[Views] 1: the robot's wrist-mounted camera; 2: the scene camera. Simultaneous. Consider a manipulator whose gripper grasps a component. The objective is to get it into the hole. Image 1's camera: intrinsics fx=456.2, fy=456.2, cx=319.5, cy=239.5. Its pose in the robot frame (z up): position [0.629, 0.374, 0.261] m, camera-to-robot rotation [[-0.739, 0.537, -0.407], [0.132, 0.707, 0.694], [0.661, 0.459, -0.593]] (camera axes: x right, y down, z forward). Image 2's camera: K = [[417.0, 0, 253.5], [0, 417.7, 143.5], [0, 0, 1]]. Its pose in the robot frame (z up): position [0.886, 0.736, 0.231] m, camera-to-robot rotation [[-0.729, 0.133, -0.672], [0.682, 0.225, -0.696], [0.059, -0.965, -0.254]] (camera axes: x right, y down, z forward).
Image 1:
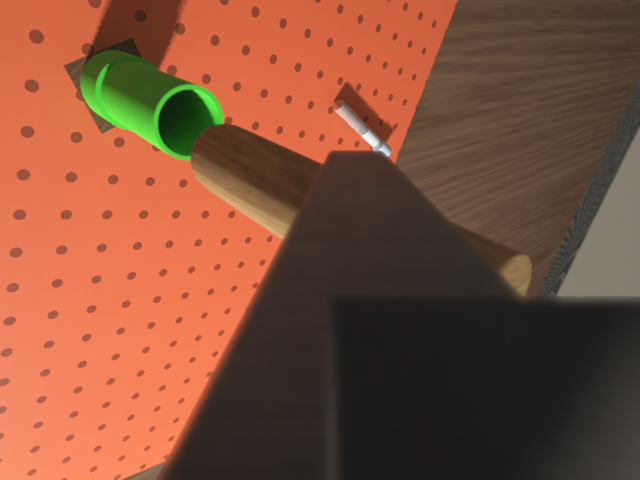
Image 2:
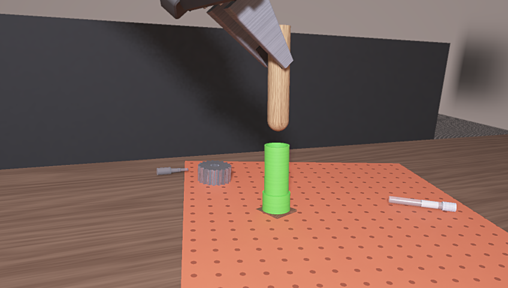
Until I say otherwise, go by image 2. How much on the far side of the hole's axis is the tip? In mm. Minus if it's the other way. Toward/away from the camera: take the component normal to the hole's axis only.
-4.9

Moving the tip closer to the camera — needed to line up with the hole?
No
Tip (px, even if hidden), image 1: (209, 150)
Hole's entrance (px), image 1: (190, 123)
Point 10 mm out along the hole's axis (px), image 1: (204, 130)
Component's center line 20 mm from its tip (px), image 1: (242, 168)
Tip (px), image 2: (277, 130)
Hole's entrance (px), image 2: (277, 145)
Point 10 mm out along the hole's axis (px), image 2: (277, 135)
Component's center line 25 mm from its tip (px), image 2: (278, 106)
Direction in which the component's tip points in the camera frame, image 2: [0.00, 0.98, 0.20]
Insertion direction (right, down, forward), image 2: [0.00, 0.98, 0.20]
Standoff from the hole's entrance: 16.2 mm
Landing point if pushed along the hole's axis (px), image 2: (277, 146)
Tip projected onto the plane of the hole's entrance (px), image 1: (186, 137)
